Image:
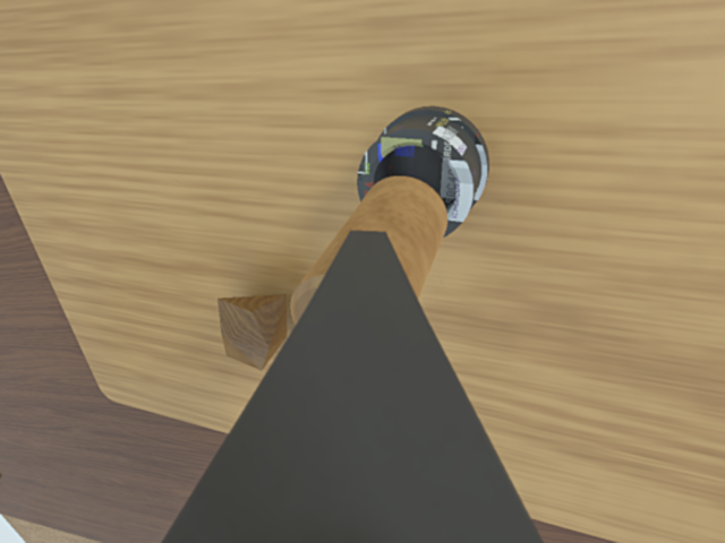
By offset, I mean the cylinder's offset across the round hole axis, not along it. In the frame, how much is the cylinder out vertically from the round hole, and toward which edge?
3.8 mm, toward the bottom edge

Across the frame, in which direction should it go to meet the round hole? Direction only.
left

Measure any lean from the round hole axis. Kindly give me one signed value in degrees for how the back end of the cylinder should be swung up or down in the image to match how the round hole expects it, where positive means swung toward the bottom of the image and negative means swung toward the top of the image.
-5°

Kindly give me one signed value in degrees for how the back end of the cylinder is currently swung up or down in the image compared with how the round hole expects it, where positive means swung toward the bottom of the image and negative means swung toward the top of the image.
+5°

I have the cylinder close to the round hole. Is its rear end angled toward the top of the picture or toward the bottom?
Bottom
